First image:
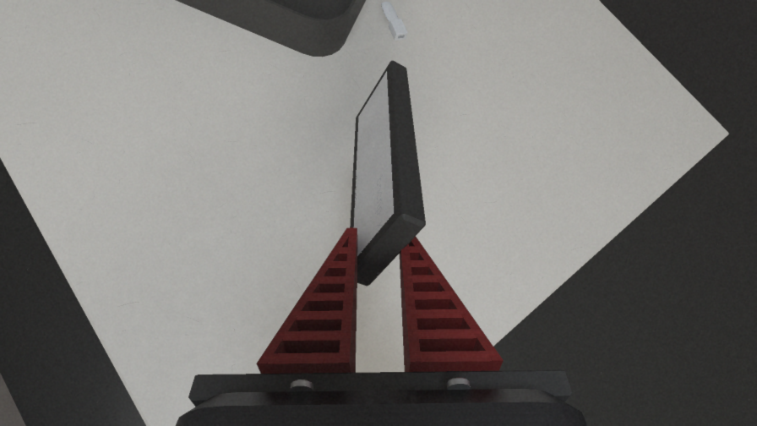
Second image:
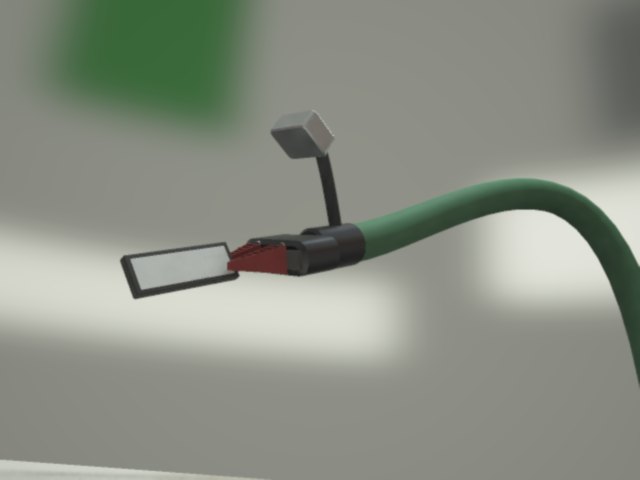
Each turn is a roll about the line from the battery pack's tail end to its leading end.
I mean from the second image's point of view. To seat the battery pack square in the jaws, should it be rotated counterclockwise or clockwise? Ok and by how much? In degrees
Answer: 30° clockwise
